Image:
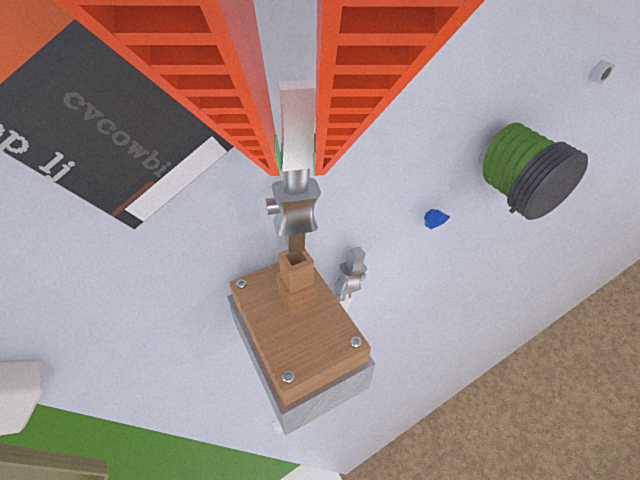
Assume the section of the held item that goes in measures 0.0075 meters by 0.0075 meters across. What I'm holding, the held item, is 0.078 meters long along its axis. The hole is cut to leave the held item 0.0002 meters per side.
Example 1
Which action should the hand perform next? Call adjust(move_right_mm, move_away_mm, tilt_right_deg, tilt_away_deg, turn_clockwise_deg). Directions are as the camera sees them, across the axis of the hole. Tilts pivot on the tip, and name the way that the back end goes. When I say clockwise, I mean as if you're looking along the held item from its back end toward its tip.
adjust(0.2, -0.2, -3, 5, -15)
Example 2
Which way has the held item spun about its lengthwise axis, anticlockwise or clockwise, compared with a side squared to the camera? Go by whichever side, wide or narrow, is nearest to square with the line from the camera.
anticlockwise
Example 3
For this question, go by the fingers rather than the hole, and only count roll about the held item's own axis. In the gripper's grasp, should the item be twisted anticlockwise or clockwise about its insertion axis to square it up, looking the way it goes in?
Clockwise
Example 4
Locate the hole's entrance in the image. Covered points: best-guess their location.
(295, 257)
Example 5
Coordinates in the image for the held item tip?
(294, 245)
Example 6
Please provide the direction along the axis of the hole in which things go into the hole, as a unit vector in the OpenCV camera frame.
[-0.01, 0.70, 0.72]
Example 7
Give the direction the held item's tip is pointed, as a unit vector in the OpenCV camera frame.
[-0.07, 0.63, 0.77]
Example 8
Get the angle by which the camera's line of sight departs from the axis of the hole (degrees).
41.6
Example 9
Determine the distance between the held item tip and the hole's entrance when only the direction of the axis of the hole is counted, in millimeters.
8
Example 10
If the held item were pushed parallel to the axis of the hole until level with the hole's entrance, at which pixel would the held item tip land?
(295, 257)
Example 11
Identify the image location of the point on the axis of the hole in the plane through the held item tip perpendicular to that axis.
(295, 245)
